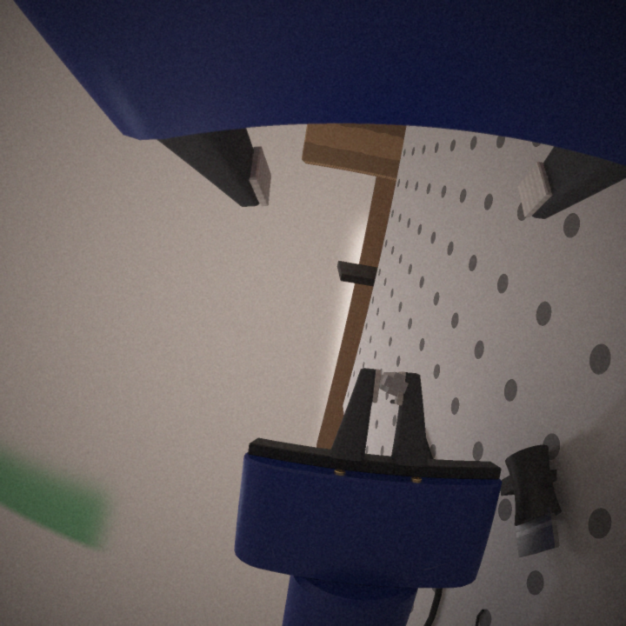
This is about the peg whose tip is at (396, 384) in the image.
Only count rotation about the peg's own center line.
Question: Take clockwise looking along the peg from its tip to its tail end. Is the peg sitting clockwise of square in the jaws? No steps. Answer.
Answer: Yes

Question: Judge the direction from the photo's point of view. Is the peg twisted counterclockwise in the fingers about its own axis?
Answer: No

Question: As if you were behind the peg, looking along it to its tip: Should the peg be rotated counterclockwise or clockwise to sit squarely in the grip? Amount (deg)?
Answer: Clockwise, 16°

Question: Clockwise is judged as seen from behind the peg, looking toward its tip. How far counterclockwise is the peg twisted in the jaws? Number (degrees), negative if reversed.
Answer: +16
